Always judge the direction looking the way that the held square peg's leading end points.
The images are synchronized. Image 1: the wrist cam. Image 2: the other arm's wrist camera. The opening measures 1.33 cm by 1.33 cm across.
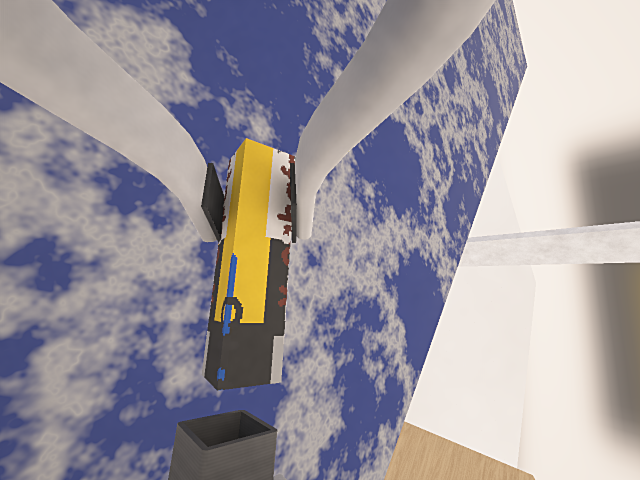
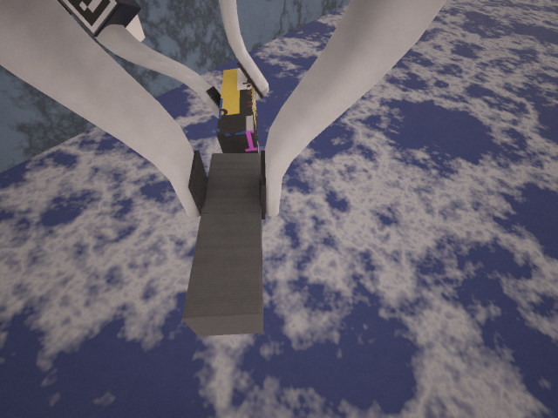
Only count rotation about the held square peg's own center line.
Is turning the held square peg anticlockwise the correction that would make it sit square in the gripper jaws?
no
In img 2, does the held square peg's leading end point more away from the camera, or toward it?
toward
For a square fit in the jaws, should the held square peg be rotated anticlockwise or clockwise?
clockwise
